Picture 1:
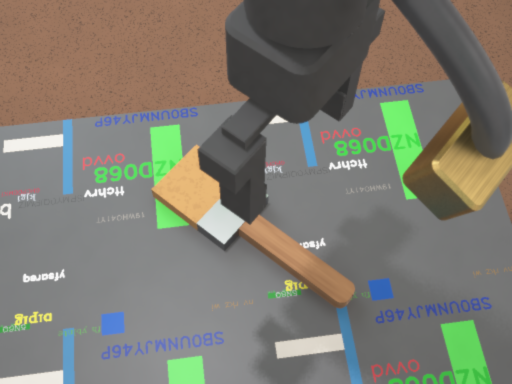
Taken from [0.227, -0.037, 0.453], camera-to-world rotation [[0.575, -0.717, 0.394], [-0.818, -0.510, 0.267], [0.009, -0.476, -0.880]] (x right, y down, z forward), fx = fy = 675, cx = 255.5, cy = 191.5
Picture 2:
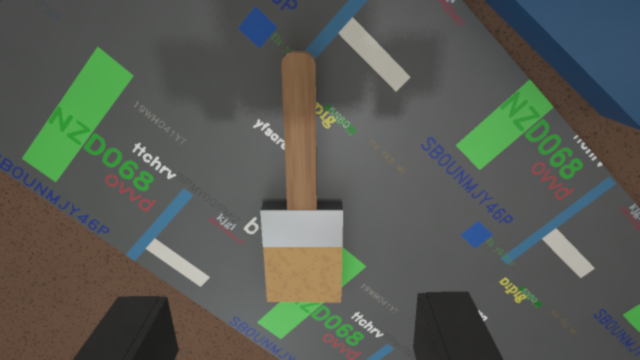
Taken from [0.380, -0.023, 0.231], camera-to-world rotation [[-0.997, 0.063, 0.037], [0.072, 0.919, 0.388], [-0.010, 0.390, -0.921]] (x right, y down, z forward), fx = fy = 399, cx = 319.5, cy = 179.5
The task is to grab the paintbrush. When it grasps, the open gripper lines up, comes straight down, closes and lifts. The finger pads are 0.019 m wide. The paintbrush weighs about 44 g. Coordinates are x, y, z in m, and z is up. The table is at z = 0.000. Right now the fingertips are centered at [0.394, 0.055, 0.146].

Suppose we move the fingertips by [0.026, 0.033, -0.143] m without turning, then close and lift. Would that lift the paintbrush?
No

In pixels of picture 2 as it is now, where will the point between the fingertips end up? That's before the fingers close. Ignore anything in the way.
[274, 203]

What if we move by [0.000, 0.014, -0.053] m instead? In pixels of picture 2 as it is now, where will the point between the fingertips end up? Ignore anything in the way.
[306, 255]

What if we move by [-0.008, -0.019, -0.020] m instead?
[317, 223]

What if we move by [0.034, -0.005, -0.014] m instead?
[183, 280]
